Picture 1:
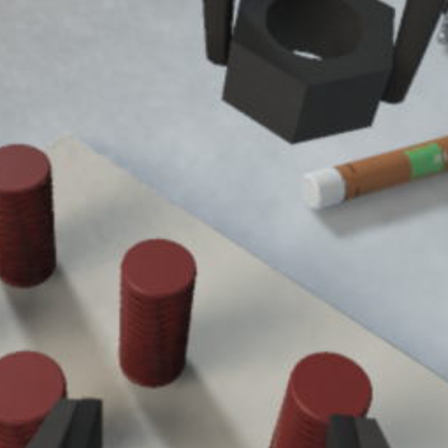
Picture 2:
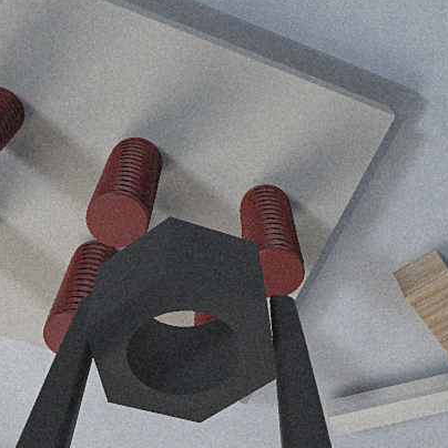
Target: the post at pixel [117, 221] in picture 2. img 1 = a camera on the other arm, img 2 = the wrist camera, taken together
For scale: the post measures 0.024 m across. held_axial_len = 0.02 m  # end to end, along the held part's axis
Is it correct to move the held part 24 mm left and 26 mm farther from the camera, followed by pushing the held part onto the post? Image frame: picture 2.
No. Tilt the held part's back end 3° left and 4° closer to the camera, pivoting on its leading end. Then make that move, and guide it straight on.
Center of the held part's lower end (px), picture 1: [299, 84]
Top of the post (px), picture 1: [159, 265]
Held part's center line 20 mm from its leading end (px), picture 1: [314, 25]
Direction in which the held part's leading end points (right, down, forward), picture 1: [-0.06, 0.61, 0.79]
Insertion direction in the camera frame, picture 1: [-0.05, 0.67, 0.74]
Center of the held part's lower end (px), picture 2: [185, 289]
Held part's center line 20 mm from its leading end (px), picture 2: [184, 353]
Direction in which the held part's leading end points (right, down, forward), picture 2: [-0.06, -0.43, 0.90]
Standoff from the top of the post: 65 mm
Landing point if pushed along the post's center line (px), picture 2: [195, 172]
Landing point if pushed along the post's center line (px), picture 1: [266, 245]
